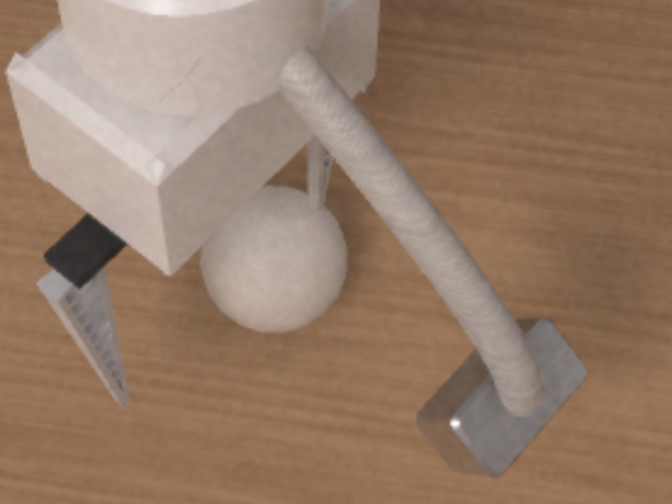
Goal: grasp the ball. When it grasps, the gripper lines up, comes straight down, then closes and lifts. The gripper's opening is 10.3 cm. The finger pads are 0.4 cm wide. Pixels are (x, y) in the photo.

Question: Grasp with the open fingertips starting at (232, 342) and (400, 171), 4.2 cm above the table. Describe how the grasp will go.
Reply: It slips out as the fingers close.
